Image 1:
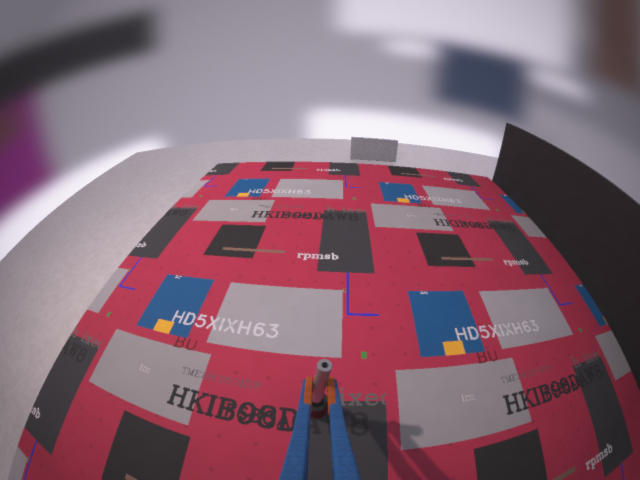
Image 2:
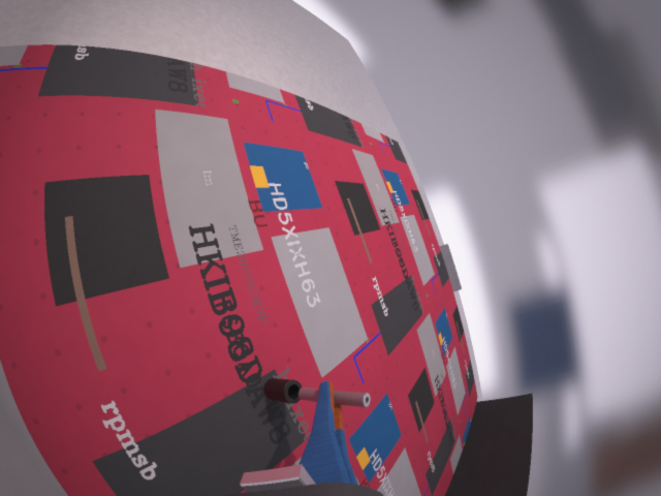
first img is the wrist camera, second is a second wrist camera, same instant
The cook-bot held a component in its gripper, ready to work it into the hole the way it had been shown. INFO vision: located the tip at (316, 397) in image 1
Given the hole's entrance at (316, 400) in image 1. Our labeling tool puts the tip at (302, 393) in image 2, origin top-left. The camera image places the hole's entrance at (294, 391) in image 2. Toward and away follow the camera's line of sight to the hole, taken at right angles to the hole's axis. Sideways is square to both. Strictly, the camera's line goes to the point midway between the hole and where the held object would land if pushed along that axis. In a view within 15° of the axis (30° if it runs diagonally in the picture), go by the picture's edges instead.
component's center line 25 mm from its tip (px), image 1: (320, 384)
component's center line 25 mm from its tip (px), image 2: (330, 397)
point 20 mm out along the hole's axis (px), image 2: (312, 393)
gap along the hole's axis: 10.7 mm
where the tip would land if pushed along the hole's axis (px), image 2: (293, 392)
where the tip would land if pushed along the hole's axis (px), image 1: (316, 401)

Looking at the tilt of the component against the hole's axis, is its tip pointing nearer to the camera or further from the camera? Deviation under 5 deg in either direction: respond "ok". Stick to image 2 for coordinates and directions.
nearer

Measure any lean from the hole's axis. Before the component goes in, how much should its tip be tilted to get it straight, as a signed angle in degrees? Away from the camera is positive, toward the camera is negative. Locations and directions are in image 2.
+8°

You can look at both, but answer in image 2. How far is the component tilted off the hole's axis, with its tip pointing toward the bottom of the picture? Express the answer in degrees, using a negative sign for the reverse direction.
-1

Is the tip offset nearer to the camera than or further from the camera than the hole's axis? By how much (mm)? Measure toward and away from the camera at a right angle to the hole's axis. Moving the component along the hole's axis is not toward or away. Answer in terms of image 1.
0.6 mm nearer
